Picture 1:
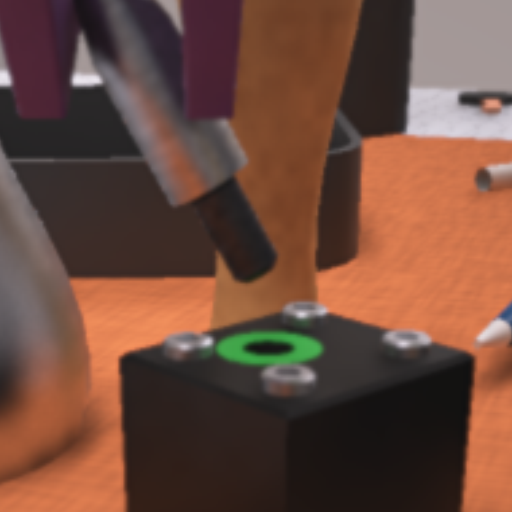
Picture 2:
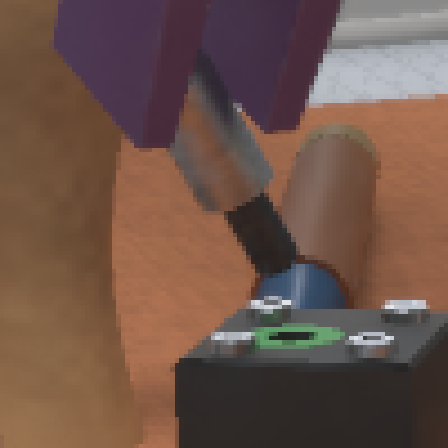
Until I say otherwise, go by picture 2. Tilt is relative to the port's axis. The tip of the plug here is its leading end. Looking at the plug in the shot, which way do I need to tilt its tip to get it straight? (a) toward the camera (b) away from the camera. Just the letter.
a

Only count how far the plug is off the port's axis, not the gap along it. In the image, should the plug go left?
No

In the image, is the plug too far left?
Yes

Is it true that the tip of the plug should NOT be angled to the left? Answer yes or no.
no
